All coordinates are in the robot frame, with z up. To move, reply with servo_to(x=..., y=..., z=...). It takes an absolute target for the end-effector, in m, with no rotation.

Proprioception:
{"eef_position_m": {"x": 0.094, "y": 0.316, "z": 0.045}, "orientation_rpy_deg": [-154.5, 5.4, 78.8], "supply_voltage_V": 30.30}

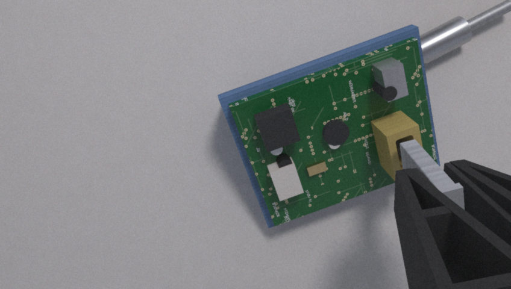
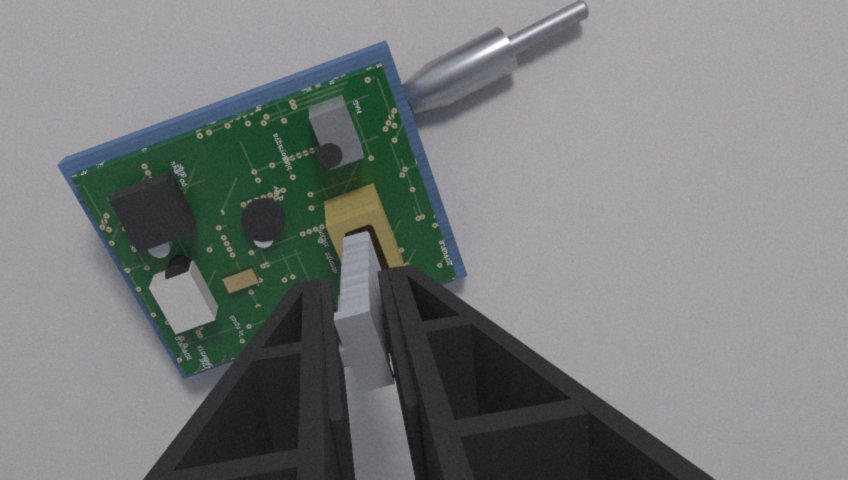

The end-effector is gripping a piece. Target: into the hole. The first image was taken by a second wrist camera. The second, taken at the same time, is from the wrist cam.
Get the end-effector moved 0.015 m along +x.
servo_to(x=0.109, y=0.316, z=0.045)
